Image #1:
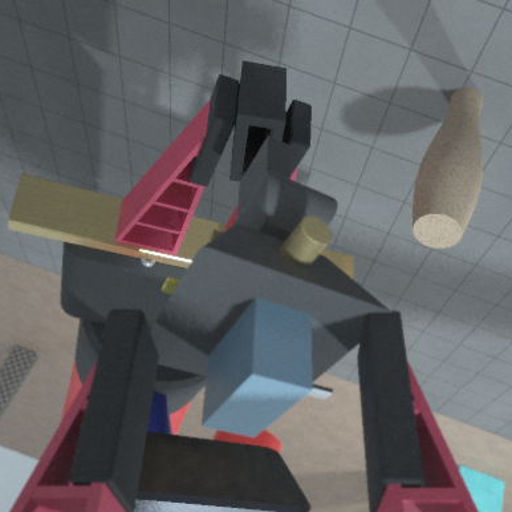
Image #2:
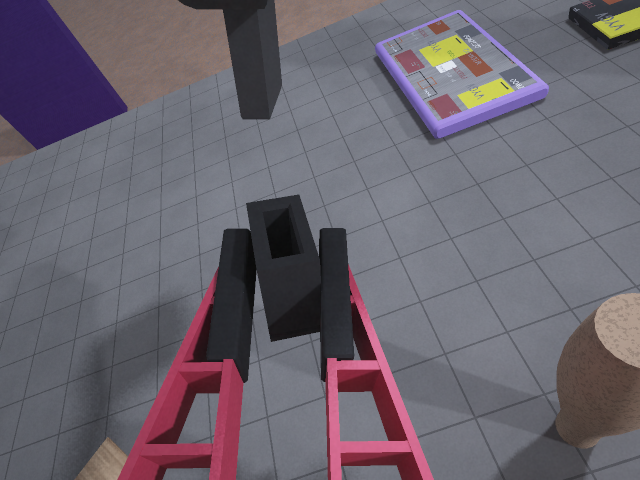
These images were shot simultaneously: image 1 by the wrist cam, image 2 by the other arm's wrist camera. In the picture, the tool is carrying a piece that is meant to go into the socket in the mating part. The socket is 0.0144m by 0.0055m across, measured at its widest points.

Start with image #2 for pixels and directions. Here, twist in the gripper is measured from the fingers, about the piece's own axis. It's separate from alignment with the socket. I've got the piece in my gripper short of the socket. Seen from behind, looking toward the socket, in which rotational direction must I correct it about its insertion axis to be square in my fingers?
Counter-clockwise

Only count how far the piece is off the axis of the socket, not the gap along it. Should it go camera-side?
Yes.

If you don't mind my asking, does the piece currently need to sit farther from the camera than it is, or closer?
closer

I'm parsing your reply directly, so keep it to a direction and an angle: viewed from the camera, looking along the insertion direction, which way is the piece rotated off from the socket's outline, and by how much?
clockwise 17.9°

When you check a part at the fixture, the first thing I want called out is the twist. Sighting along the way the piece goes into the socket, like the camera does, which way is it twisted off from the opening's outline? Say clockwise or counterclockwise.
clockwise

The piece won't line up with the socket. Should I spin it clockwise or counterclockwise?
Spin it 17.9° counterclockwise.
